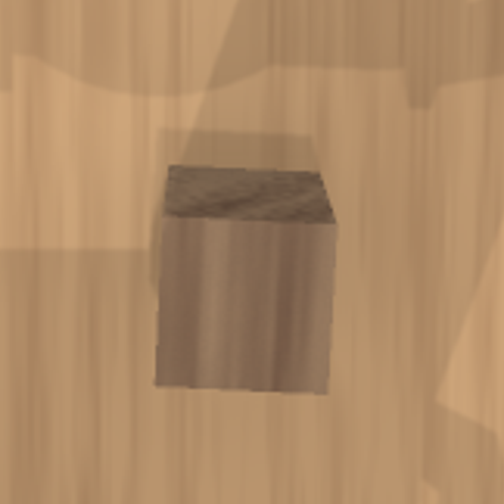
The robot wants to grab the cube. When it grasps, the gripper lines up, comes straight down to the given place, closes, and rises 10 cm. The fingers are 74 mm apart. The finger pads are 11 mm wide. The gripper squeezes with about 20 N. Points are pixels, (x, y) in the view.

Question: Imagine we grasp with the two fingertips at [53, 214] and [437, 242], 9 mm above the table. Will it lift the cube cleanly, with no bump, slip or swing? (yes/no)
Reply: yes
